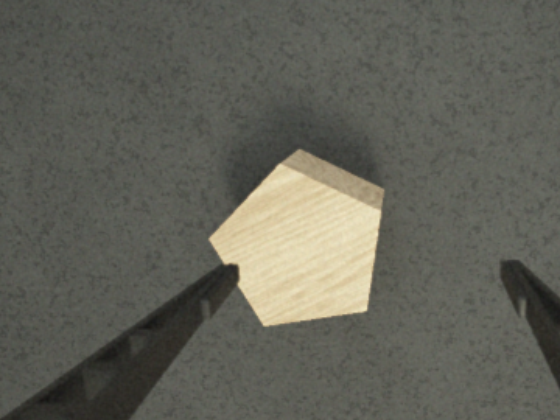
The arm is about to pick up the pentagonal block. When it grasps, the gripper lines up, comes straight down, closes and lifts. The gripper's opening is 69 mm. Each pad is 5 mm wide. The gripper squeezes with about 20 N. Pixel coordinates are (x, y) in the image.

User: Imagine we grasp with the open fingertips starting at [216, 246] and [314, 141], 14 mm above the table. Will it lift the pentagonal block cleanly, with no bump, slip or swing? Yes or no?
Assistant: Yes
